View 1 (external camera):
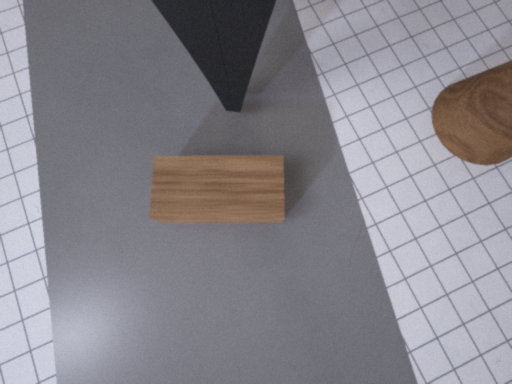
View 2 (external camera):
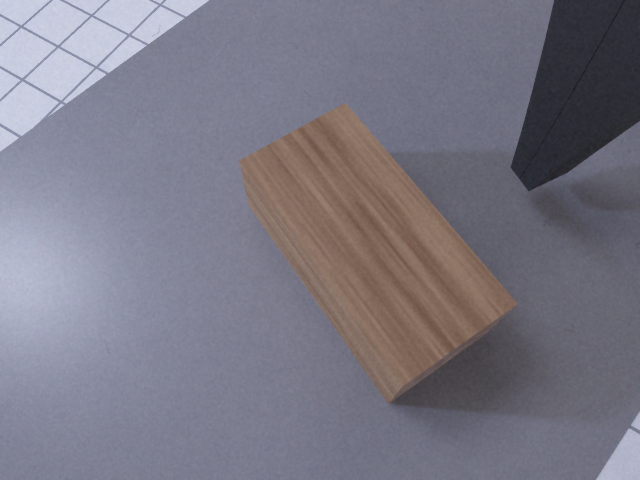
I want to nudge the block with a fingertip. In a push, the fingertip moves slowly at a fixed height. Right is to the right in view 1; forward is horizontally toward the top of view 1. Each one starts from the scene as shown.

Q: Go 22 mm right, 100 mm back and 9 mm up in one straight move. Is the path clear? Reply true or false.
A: false

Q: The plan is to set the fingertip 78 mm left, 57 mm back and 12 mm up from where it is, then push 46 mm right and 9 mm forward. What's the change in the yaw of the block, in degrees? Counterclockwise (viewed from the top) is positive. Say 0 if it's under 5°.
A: -14

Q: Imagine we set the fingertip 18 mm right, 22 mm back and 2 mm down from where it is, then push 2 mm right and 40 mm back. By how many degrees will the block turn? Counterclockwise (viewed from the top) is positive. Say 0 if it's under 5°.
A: -25

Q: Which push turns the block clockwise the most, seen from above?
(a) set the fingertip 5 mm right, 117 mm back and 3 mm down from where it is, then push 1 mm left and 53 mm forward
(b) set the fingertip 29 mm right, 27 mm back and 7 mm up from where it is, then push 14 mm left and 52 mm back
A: (b)

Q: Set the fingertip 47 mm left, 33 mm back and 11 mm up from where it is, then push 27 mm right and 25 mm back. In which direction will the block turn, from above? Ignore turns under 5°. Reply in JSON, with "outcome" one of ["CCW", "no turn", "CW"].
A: {"outcome": "CCW"}

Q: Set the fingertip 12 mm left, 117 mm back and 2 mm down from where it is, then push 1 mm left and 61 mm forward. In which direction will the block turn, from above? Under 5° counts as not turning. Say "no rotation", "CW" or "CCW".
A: CW
